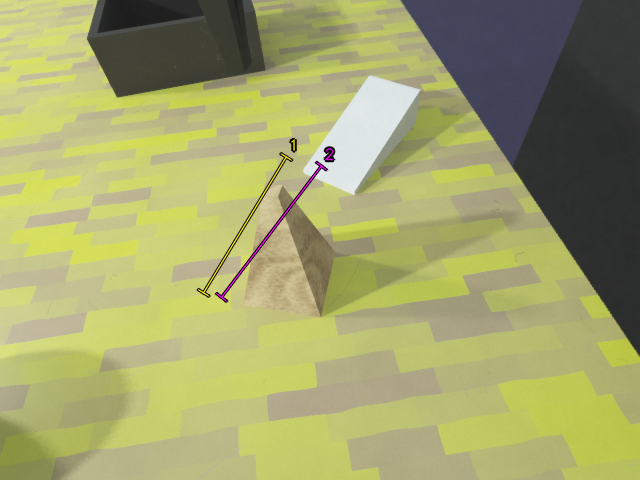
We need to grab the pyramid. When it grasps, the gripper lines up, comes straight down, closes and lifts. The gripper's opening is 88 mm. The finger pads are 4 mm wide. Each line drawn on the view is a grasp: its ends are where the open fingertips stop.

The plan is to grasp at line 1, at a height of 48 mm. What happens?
The fingers miss it, and close on air.
